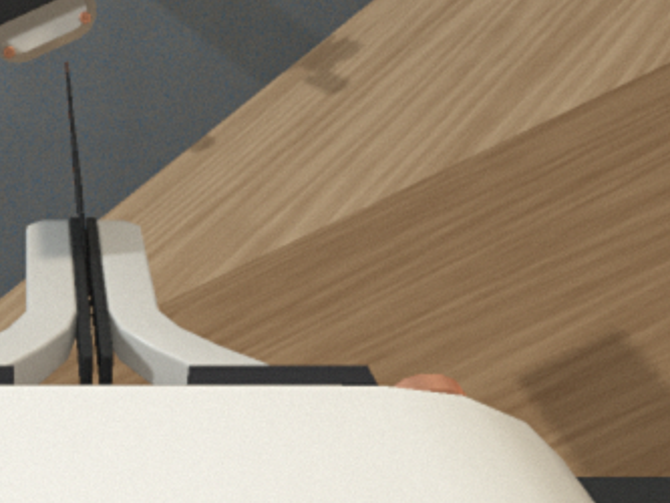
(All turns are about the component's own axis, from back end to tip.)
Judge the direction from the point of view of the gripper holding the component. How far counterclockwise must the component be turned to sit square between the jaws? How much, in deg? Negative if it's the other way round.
-5
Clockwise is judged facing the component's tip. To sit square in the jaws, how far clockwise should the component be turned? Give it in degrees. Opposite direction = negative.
-5
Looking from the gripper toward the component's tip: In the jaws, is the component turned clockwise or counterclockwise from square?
Counterclockwise
